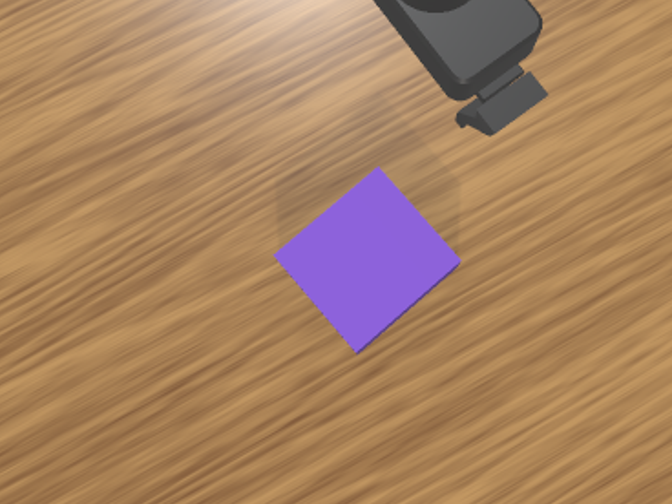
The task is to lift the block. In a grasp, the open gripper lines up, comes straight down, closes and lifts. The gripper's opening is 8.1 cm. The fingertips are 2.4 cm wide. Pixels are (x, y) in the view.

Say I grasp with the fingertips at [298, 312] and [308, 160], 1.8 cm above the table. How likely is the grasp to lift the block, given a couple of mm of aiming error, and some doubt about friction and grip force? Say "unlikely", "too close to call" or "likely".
unlikely
